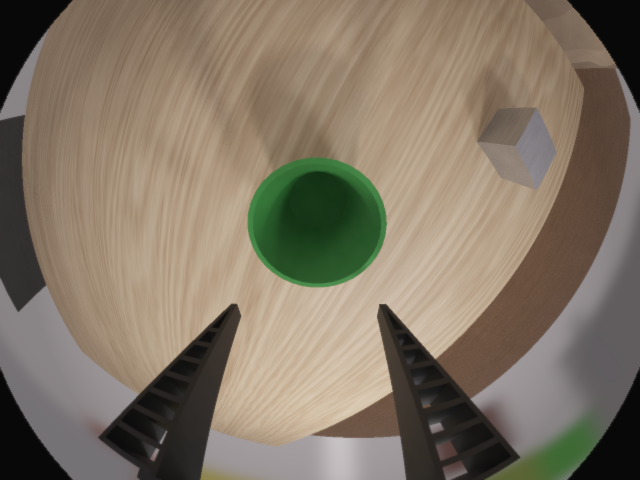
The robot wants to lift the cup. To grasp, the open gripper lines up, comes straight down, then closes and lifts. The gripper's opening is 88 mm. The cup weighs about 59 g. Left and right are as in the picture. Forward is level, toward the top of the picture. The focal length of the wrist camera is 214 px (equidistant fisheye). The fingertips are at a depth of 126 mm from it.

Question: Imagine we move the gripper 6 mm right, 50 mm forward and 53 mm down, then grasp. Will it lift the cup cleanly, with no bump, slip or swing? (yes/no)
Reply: yes

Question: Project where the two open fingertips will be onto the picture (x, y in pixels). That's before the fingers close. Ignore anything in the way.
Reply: (258, 209) and (377, 207)
